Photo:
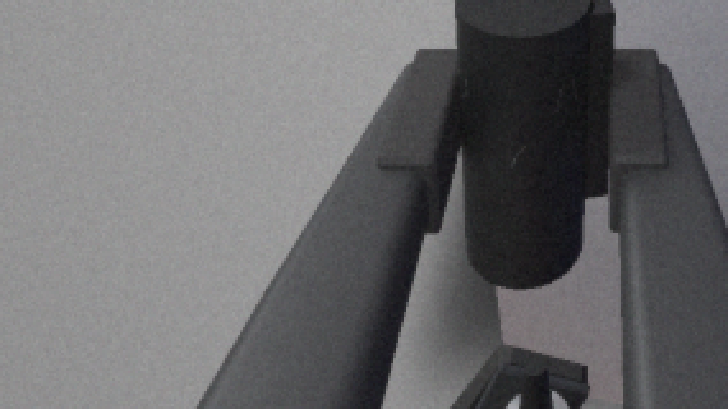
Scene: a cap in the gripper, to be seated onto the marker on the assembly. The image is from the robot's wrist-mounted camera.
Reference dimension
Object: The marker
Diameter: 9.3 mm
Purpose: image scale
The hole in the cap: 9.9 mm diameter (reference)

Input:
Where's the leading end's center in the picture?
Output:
(525, 241)
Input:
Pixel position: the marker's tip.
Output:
(535, 365)
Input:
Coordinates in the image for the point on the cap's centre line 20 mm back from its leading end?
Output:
(524, 99)
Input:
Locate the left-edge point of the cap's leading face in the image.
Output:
(466, 245)
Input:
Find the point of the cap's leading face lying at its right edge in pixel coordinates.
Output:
(583, 236)
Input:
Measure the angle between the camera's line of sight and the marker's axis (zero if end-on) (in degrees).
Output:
37°
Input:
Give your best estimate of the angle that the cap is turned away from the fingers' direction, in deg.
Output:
88°
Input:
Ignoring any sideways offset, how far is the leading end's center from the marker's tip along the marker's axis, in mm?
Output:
18.3 mm
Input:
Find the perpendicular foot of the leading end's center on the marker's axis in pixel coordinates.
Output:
(532, 249)
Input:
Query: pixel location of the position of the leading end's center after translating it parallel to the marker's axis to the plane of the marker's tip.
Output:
(528, 356)
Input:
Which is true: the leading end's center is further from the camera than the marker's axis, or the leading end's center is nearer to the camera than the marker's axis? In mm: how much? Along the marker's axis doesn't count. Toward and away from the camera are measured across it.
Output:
Further, 1.3 mm
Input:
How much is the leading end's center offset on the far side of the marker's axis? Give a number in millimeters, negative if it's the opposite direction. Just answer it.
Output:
1.3
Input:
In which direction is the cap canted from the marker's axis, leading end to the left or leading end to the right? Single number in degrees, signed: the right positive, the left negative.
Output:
-1
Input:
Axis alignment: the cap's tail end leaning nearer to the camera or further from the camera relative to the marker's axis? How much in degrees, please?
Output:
Nearer, 2°
